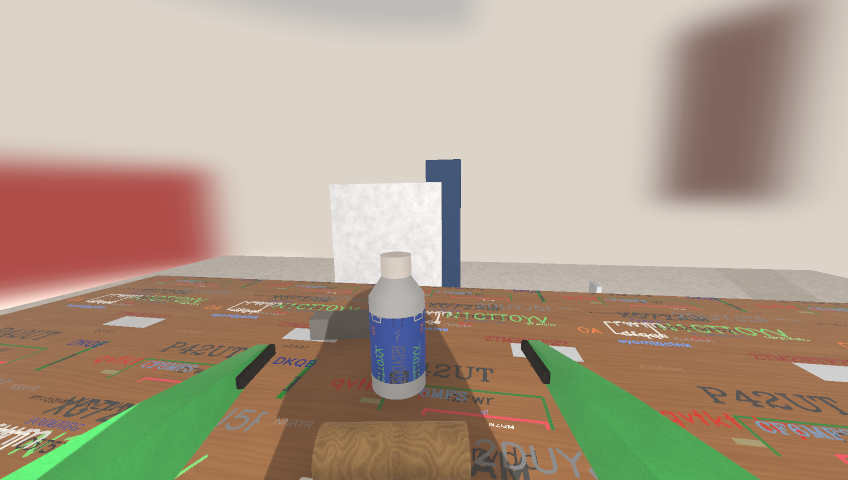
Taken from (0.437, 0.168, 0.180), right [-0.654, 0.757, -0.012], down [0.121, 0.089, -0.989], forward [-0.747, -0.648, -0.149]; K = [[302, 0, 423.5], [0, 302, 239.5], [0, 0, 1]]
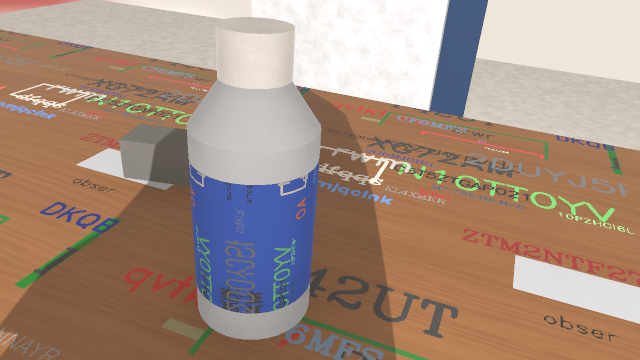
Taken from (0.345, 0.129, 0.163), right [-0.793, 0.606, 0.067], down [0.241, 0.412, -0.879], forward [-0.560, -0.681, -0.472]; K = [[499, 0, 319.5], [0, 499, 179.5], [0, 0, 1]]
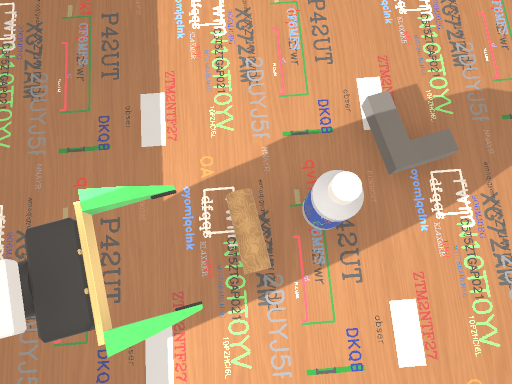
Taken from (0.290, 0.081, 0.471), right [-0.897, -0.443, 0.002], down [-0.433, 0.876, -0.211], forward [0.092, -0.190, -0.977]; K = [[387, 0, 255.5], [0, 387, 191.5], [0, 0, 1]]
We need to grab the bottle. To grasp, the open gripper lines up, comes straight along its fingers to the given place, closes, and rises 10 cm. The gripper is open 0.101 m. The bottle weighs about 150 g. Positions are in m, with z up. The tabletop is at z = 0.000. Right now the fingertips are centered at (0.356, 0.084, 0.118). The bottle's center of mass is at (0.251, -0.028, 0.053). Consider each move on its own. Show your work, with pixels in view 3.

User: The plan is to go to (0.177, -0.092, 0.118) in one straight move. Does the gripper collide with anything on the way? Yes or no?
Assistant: Path of the gripper's tip: (188, 245) to (443, 162)
Height above the table: 0.118 m to 0.118 m
After 0.224 m, the body of the gripper hits the bottle at (329, 194).
Answer: Yes

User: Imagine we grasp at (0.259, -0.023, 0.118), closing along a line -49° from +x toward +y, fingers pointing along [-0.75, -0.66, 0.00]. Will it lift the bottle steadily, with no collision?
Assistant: Open fingertips: (318, 138) and (351, 240)
Their height above the table: 0.118 m
Way in: clear.
The fingers overlap it by 0.005 m from their tips.
They meet a corner or a slope.
That's too steep for friction to hold.
Answer: No

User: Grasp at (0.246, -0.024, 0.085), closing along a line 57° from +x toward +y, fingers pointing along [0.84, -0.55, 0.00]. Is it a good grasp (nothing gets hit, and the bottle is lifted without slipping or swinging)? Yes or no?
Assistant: Open fingertips: (297, 226) and (381, 176)
Their height above the table: 0.085 m
Way in: clear.
The fingers overlap it by 0.020 m from their tips.
Width at the pads: 0.049 m
Once gripped, the pads press on it about 15° from head-on.
Weight: about 150 g
Center of mass: (331, 201)
The pads can hold that.
Answer: Yes

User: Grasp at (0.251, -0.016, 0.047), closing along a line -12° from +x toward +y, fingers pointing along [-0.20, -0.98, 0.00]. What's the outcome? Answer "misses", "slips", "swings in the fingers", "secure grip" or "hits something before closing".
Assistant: Open fingertips: (289, 184) and (363, 239)
Their height above the table: 0.047 m
Way in: the body of the gripper hits the wooden rod at (251, 272).
Answer: hits something before closing

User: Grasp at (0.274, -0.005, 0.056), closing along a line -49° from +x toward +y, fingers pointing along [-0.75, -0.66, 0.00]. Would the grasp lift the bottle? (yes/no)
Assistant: Open fingertips: (290, 166) and (317, 255)
Their height above the table: 0.056 m
Way in: clear.
Between the pads: nothing. They close 0.007 m short of it.
Answer: no
